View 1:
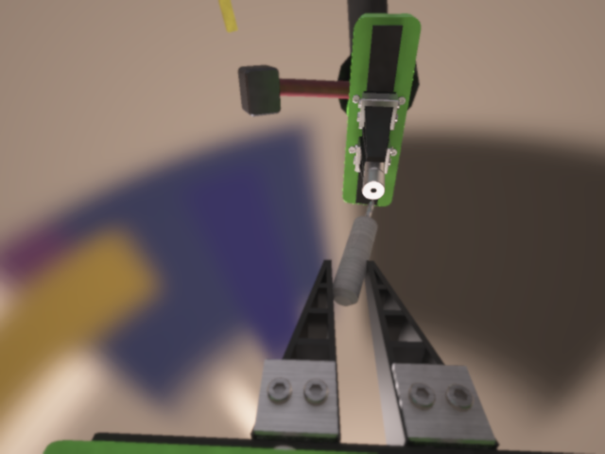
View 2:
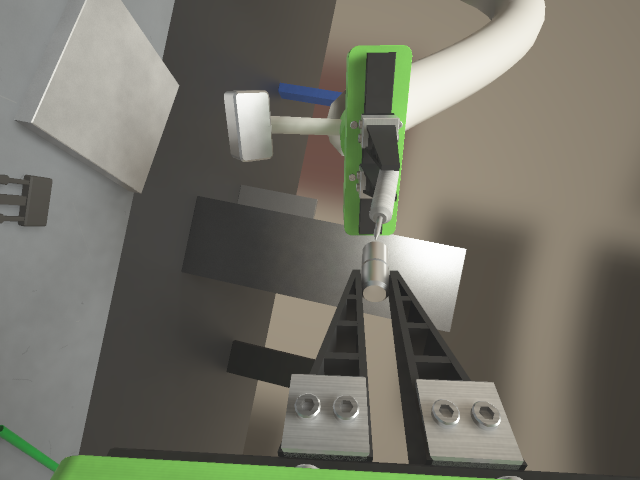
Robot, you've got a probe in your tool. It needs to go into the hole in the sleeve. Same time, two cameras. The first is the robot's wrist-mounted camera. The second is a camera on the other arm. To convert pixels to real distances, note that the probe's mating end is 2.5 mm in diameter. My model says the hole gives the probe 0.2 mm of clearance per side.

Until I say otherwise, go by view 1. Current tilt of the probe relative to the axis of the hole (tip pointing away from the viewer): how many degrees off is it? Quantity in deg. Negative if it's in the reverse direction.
-6
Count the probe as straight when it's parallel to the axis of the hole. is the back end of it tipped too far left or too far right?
left
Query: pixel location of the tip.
[373, 199]
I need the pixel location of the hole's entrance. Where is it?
[373, 190]
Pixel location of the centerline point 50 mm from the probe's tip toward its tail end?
[345, 292]
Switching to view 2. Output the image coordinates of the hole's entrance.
[375, 251]
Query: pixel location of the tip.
[375, 240]
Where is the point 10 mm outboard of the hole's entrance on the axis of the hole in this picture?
[375, 236]
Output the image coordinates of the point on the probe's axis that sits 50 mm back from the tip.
[388, 173]
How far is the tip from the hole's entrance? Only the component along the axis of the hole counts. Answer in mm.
7 mm
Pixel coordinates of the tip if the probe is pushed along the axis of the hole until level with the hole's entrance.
[375, 251]
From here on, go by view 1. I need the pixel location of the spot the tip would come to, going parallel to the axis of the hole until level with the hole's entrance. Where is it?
[373, 190]
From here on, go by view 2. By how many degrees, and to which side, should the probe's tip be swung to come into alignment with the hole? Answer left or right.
7 degrees, right
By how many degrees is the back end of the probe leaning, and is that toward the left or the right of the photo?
7°, toward the right.
